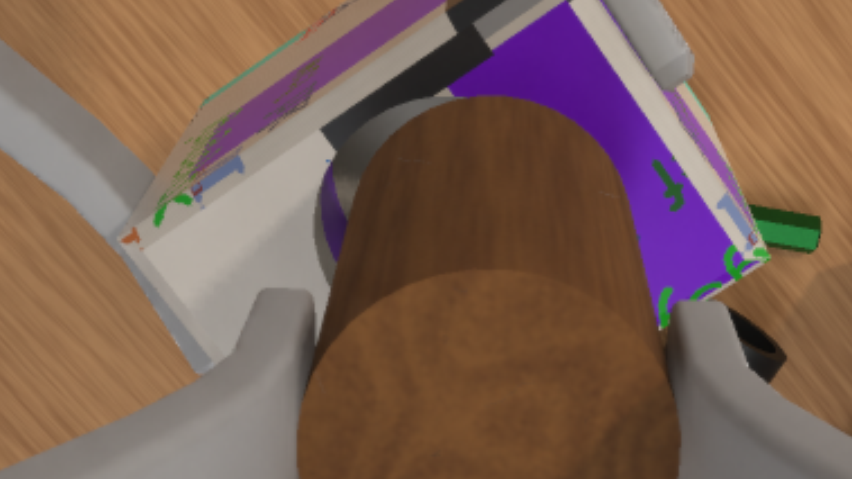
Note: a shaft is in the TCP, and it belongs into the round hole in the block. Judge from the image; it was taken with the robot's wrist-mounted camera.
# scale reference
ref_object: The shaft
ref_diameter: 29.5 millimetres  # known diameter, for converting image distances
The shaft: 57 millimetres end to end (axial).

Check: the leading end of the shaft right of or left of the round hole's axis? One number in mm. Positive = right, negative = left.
+4.4
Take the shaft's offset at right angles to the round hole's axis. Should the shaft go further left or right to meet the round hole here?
left
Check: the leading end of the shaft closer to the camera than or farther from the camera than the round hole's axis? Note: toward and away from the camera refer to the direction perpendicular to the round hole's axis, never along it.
closer
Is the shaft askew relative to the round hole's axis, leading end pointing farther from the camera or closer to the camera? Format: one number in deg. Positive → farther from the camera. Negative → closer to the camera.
0
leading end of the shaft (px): (491,233)
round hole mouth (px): (449,229)
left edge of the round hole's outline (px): (313,222)
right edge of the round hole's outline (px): (585,235)
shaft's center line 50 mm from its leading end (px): (489,415)
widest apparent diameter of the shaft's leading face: 282 px
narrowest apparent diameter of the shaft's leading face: 268 px
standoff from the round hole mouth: 8.9 mm
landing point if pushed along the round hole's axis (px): (491,209)
